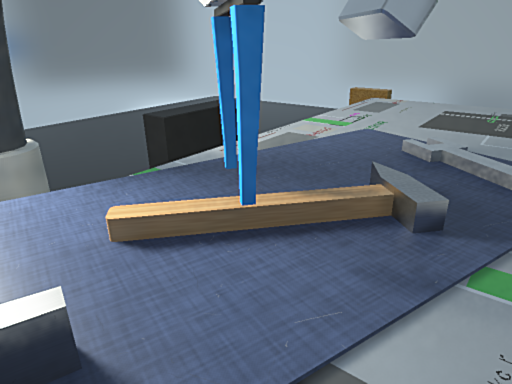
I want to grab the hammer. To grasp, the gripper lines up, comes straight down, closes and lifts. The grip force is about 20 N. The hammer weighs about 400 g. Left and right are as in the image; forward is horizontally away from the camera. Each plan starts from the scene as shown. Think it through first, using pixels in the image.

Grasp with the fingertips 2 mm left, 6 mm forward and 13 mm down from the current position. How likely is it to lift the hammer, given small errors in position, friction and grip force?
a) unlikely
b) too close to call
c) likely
Open fingertips: (230, 181) and (244, 214)
Their height above the table: 22 mm
Way in: clear.
Between the pads: nothing. They close 4 mm short of it.
Answer: a

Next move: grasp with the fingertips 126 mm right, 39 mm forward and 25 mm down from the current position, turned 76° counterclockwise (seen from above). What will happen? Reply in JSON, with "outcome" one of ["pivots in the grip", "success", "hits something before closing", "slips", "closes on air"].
Open fingertips: (350, 192) and (428, 192)
Their height above the table: 10 mm
Way in: clear.
The fingers overlap it by 15 mm from their tips.
Width at the pads: 24 mm
Once gripped, the pads press on it about 5° from head-on.
Weight: about 400 g
Center of mass: (384, 198), 21 mm horizontally from the middle of where it's gripped
The pads can hold that.
Answer: {"outcome": "success"}

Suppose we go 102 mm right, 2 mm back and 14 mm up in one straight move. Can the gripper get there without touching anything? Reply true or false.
Path of the gripper's tip: (238, 182) to (382, 163)
Height above the table: 35 mm to 49 mm
Nothing is in the way.
Answer: true

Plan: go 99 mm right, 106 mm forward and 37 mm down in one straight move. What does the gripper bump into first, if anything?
Path of the gripper's tip: (238, 182) to (340, 177)
Height above the table: 35 mm to -1 mm
After 70 mm, a finger hits the hammer at (305, 197).
Answer: The hammer
